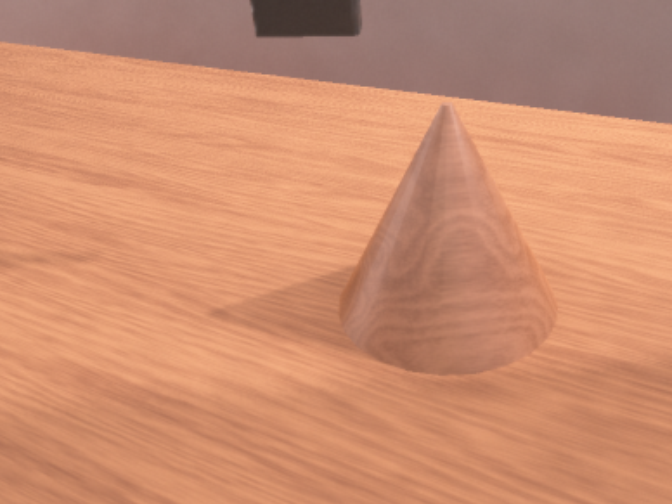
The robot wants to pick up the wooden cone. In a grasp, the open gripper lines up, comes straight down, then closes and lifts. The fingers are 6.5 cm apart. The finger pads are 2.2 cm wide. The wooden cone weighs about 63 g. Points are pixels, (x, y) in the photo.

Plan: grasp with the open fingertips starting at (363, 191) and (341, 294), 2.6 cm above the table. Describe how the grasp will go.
It slips out as the fingers close.
